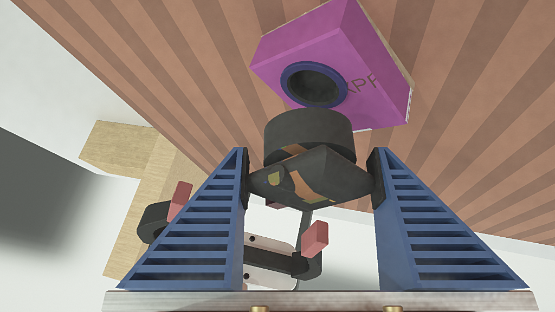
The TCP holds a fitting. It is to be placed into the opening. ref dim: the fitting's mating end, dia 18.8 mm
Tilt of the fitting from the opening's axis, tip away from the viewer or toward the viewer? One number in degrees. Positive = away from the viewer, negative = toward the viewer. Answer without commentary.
3
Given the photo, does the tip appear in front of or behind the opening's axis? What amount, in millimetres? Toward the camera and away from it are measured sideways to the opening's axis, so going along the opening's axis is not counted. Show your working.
Tip at [306, 117], opening at [312, 89]
Gap along the axis ≈ 10.3 mm
Pushed straight in, it lands at [312, 98]
Its miss has a component of 9.0 px away from the viewer
Scale that way ≈ 1.45 px/mm
Offset = 9.0 / 1.45 = 6.2 mm
=> behind, 6.2 mm
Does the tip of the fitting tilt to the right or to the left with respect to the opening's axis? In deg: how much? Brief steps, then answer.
Tip at [306, 117]
30 mm back along its center line: [310, 184]
If it were straight, that would be at [287, 182]
The difference has a component of 23.4 px to the right
At about 2.67 px/mm, that's 23.4 / 2.67 = 8.8 mm
Its tail end leans asin(8.8 / 30) = 17° that way, so its tip points to the left
=> left, 17°
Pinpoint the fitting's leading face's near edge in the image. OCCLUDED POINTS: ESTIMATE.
[309, 107]
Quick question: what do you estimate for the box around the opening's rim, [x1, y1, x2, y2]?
[289, 71, 336, 104]
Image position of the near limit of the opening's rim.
[317, 73]
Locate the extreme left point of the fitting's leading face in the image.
[288, 117]
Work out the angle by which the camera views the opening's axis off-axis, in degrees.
53°
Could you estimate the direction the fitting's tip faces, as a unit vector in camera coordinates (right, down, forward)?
[-0.01, -0.89, 0.46]
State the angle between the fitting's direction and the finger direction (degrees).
1°
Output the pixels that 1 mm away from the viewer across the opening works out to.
1.5
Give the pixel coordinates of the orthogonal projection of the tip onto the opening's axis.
[306, 109]
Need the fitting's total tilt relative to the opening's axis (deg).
17°
